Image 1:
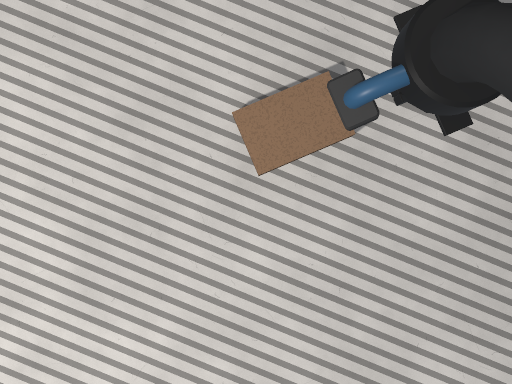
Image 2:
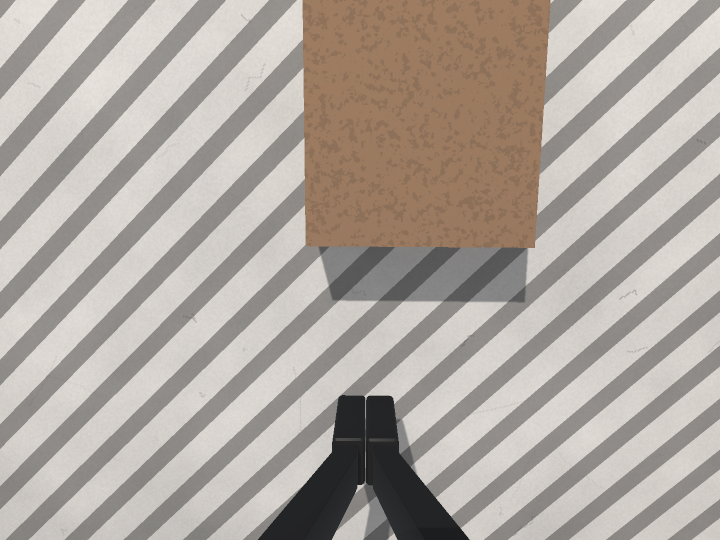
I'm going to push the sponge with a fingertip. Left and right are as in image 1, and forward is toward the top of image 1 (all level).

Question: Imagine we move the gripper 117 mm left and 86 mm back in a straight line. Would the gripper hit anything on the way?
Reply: Yes.
